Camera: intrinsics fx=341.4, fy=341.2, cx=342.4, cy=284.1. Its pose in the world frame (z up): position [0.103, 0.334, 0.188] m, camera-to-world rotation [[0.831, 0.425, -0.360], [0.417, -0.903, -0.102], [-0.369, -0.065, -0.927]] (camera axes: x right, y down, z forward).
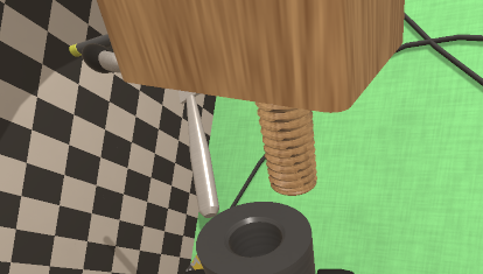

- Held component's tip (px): x=293, y=183
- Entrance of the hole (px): x=254, y=235
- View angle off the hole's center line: 50.0°
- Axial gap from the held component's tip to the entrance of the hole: 7.6 mm
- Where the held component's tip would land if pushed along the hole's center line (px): x=298, y=219
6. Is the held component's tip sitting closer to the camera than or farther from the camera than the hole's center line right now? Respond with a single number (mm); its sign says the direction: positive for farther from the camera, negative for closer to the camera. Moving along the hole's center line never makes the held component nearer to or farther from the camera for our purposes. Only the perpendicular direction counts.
2.8
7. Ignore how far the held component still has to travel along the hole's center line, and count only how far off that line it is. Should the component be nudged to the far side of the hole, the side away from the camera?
No
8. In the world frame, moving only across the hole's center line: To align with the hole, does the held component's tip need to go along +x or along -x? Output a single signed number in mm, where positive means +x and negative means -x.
-3.4
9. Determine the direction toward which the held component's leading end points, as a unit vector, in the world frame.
[0.01, -0.67, -0.74]
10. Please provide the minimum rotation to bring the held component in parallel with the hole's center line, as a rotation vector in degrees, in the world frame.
[1, 0, 0]
